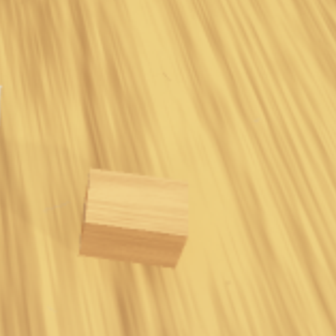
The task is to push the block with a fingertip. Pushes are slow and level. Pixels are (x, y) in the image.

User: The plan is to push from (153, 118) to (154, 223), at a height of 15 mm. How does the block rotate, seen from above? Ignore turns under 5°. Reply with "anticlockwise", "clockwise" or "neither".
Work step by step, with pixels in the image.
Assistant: In the image, it goes mostly down.
The center of mass is at (132, 218).
The push's line passes right of the center of mass.
Pushing down, right of the center of mass, turns it clockwise.
Answer: clockwise
